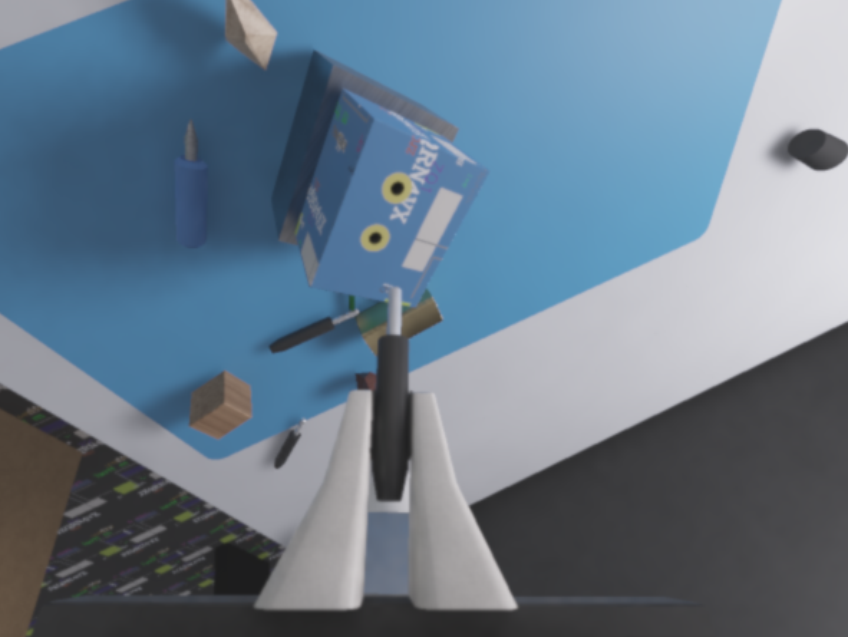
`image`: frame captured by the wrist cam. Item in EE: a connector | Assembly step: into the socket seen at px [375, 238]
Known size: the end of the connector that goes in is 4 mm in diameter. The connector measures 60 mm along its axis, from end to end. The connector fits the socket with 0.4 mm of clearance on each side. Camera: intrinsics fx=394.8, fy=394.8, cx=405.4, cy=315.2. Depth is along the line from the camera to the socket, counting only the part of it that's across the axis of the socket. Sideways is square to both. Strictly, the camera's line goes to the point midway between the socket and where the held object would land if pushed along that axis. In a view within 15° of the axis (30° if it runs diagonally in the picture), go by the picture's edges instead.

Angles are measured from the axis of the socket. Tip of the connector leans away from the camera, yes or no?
No
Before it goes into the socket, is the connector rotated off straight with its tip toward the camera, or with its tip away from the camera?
It's rotated with its tip toward the camera.
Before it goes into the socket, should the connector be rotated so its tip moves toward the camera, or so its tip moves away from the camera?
It should be rotated so its tip moves away from the camera.
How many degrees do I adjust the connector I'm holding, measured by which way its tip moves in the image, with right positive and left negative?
-25°
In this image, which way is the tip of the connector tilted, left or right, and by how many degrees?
Right, 25 degrees
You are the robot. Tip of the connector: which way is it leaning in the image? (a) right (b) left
a
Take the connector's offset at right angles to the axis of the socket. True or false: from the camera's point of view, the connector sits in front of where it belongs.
False
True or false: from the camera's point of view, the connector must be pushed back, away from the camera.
False
